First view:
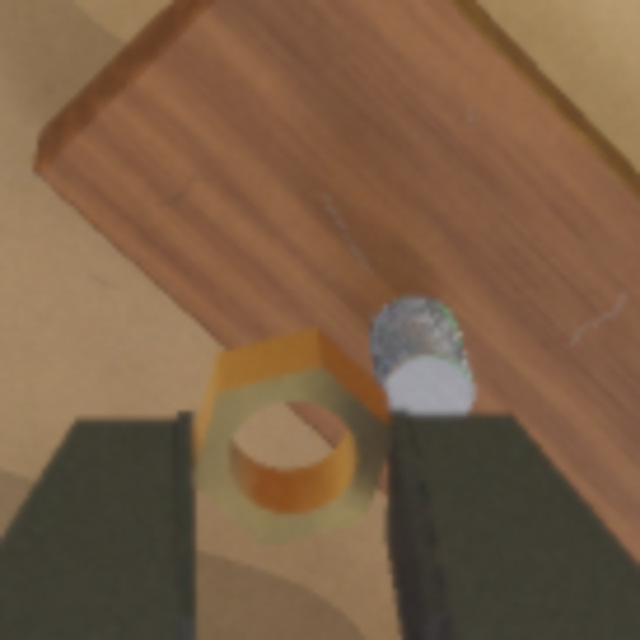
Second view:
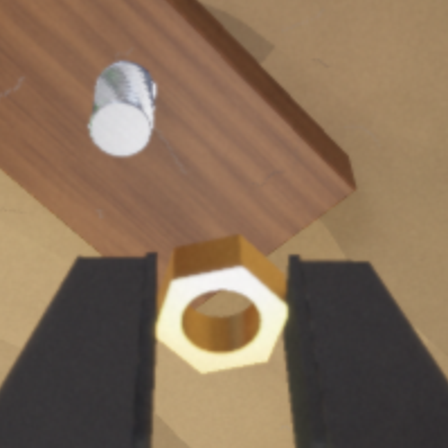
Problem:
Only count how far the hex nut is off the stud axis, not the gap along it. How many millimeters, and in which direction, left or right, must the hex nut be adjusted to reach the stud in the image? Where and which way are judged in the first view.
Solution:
10.7 mm, right

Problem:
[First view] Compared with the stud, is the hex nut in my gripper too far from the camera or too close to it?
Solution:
It's too close to the camera.

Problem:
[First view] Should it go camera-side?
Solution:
No.

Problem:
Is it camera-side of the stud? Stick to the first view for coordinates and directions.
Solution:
Yes.
